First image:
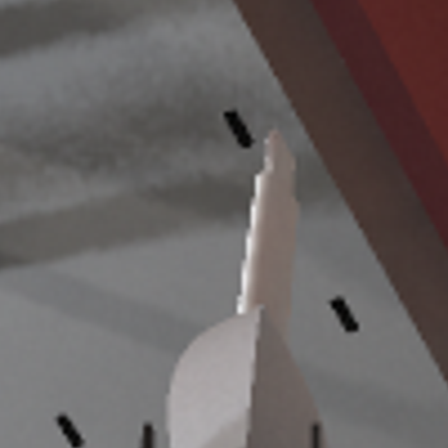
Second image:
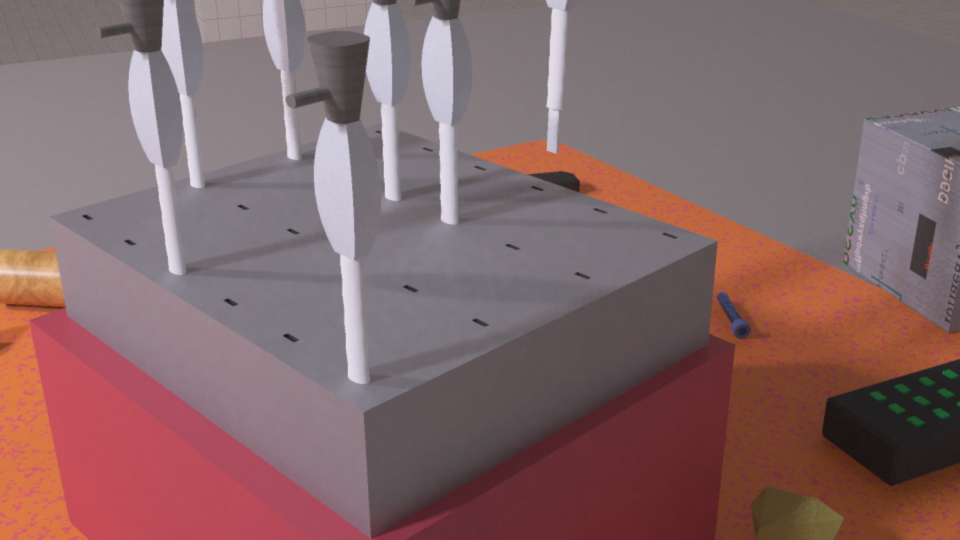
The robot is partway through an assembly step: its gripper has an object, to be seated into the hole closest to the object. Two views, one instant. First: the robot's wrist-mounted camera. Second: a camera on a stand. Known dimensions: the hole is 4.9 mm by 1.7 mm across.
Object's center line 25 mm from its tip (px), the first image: (271, 246)
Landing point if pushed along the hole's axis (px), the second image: (551, 183)
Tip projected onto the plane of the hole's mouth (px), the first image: (290, 107)
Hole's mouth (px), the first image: (238, 129)
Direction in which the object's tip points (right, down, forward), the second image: [-0.03, 0.93, 0.38]

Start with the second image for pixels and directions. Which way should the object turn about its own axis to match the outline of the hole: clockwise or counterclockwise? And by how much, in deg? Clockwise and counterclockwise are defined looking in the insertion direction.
Hard to tell from this view: somewhere between 12.0 degrees clockwise and 19.0 degrees counterclockwise. I'd look again from closer, or from another side.

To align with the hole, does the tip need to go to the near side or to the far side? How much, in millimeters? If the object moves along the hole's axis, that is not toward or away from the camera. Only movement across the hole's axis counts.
4.6 mm to the near side
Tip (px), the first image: (282, 146)
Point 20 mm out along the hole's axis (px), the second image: (538, 127)
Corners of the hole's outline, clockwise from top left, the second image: (530, 187), (533, 185), (544, 189), (541, 191)
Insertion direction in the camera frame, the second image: [0.01, 0.90, 0.43]
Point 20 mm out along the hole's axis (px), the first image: (217, 207)
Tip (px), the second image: (552, 151)
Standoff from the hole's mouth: 10.6 mm

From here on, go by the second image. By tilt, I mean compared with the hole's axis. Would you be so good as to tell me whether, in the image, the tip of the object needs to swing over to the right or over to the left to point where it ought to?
It needs to swing 1.8° over to the right.

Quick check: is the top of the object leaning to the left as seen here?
No.
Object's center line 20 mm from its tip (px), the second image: (556, 88)

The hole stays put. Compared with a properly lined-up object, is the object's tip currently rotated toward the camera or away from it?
The tip is rotated 3.3° toward the camera.

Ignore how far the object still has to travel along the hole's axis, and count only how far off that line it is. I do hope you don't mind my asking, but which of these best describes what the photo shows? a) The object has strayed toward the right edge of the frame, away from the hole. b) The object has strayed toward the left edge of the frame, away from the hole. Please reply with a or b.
a
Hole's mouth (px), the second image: (537, 188)

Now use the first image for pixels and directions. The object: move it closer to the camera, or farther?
Farther
